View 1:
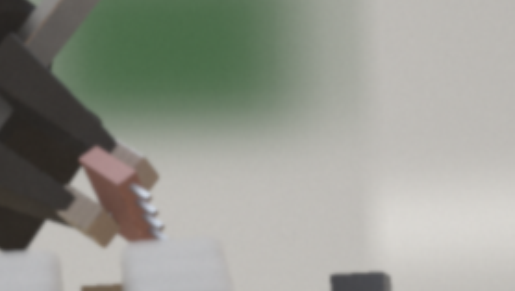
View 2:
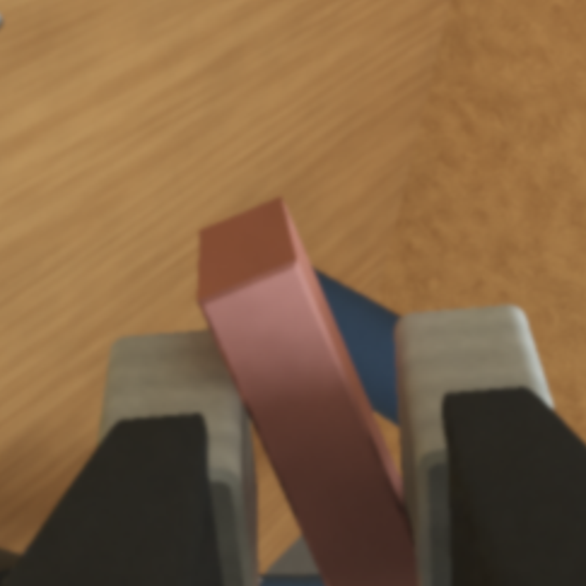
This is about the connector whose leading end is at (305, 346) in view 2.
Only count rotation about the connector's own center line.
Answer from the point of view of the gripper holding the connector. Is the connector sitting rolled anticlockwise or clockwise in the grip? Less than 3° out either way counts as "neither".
anticlockwise
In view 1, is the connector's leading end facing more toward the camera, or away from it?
toward
